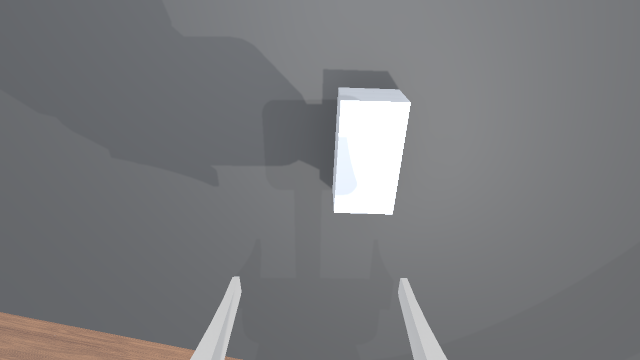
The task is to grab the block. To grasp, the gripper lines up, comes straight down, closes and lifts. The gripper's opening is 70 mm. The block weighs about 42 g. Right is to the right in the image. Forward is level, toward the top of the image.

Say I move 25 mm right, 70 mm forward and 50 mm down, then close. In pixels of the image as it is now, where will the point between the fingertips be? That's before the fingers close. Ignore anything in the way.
(372, 96)

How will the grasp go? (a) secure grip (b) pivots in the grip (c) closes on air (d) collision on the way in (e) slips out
a
